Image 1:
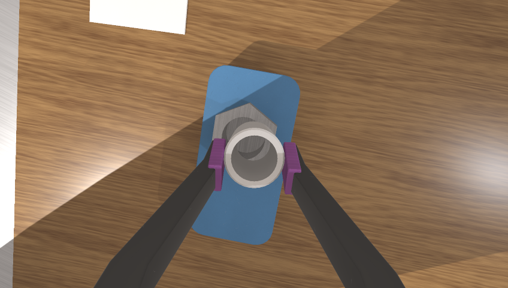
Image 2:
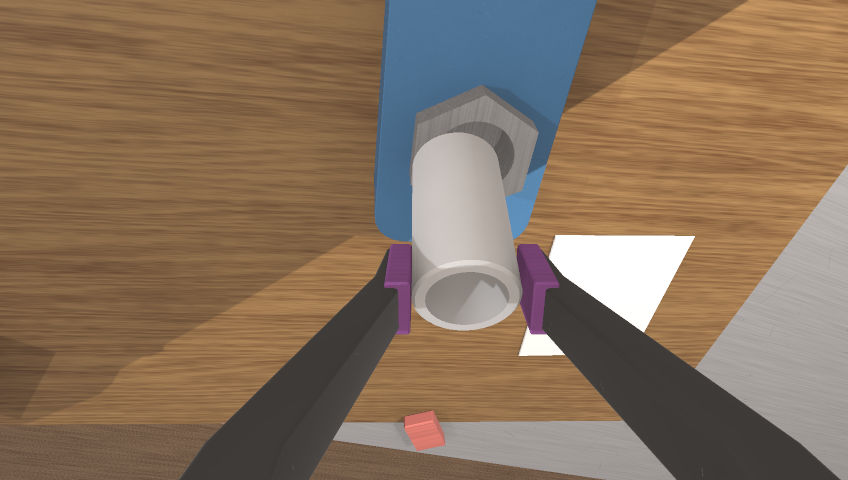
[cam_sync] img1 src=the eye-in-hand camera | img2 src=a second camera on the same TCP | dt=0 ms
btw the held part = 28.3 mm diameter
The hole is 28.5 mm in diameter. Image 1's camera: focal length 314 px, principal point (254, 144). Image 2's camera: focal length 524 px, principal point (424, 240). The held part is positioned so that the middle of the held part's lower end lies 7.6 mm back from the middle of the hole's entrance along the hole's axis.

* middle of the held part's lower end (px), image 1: (253, 143)
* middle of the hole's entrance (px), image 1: (243, 138)
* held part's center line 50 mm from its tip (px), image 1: (254, 157)
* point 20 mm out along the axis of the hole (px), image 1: (240, 144)
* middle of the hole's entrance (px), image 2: (473, 159)
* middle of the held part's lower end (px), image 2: (455, 169)
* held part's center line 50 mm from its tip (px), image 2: (465, 286)
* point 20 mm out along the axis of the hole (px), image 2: (482, 193)
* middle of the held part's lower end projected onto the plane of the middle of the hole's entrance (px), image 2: (452, 156)
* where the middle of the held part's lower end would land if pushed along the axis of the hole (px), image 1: (253, 141)
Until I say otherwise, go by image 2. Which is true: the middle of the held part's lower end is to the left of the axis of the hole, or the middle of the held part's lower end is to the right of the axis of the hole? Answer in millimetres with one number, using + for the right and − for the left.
-6.5
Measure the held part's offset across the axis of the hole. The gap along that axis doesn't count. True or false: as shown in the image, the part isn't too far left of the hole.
False
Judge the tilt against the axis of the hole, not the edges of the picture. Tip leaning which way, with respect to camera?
Toward the camera.
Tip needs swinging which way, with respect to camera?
Away from the camera.
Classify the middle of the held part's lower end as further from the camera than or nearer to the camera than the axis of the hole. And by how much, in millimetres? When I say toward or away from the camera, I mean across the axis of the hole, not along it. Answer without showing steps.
nearer, 3.2 mm
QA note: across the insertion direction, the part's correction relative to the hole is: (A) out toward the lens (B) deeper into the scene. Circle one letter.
B
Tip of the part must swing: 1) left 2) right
1
